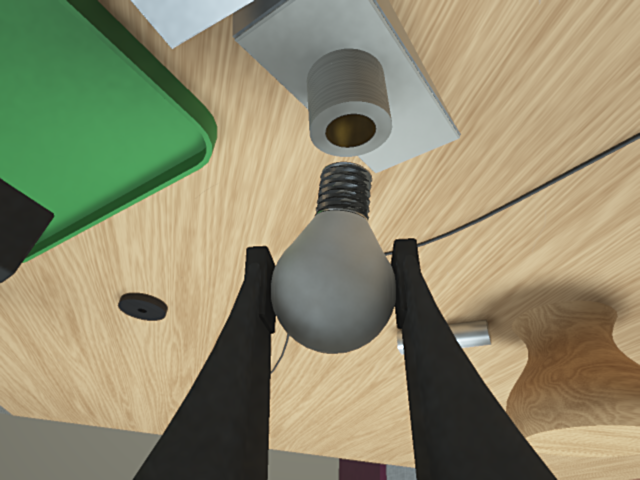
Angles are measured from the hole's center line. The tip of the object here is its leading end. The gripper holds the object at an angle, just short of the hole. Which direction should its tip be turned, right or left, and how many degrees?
Left, 11 degrees
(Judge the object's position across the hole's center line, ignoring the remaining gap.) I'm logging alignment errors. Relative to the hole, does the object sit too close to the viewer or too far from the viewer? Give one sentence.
It sits too close to the viewer.
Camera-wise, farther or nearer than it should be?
Nearer
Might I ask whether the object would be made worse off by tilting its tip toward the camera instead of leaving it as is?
Yes
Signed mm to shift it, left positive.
-2.8 mm
